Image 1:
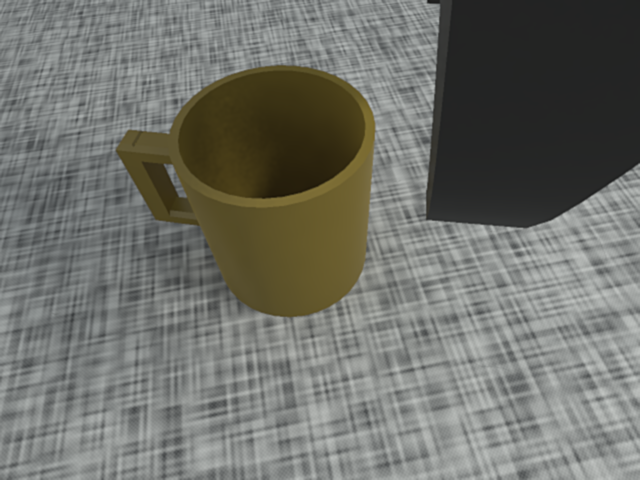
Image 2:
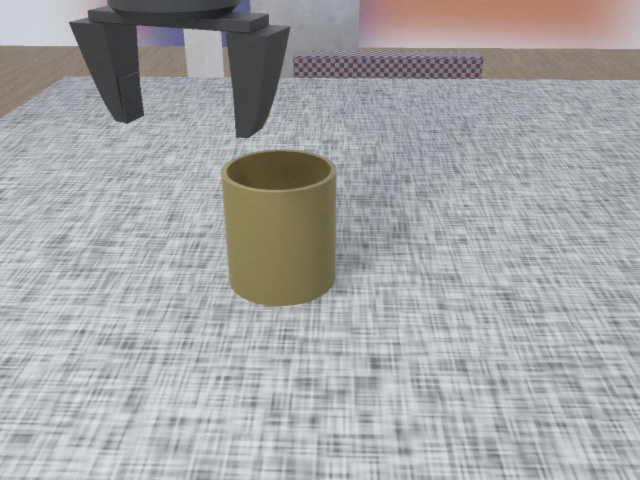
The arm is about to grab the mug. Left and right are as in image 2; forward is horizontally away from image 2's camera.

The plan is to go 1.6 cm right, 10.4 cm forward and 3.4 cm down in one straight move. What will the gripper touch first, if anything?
Nothing
